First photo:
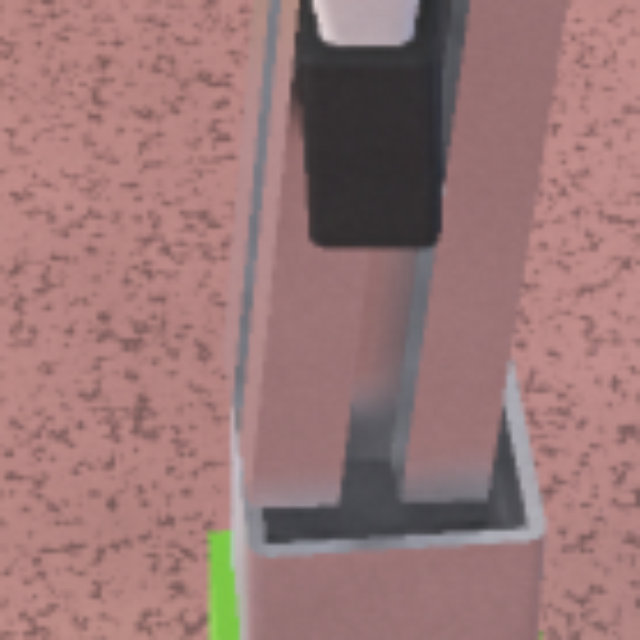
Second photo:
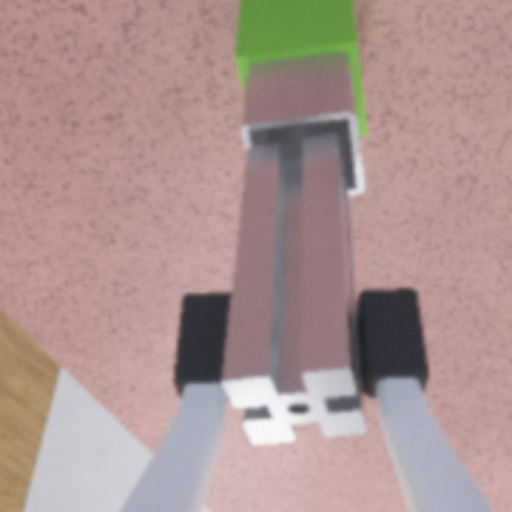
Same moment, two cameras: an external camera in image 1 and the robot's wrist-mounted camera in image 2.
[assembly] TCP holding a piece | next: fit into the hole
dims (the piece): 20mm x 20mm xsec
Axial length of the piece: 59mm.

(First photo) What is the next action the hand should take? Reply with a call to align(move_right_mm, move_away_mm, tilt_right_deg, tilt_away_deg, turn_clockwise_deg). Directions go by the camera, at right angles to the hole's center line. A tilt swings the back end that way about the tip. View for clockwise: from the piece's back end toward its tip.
align(2.8, -1.2, -4, -1, 3)
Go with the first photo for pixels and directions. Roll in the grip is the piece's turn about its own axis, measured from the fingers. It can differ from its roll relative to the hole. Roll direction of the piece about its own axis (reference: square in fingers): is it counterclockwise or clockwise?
Counterclockwise
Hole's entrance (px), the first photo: [385, 448]
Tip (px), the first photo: [352, 425]
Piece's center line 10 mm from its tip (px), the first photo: [363, 337]
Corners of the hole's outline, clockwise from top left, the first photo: [247, 372], [495, 360], [529, 528], [265, 544]
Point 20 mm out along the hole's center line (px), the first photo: [390, 269]
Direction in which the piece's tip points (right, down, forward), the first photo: [-0.18, 0.76, 0.63]
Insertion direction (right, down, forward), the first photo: [-0.10, 0.76, 0.65]
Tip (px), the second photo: [300, 175]
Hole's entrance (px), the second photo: [305, 161]
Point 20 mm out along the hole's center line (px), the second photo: [306, 227]
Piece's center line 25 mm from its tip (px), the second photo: [300, 255]
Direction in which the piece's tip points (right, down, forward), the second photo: [-0.01, -0.70, 0.71]
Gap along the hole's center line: 1.5 mm
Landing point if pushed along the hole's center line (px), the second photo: [300, 170]
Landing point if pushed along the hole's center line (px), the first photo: [352, 438]
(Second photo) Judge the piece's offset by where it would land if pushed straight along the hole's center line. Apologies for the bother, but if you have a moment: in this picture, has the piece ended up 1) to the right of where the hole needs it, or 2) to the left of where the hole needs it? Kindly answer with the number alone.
2
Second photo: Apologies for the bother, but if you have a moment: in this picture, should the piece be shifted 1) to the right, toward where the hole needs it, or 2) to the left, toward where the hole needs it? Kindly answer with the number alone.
1
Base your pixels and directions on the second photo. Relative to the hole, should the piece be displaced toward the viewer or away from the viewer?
Toward the viewer
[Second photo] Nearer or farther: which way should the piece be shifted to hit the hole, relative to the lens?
Nearer
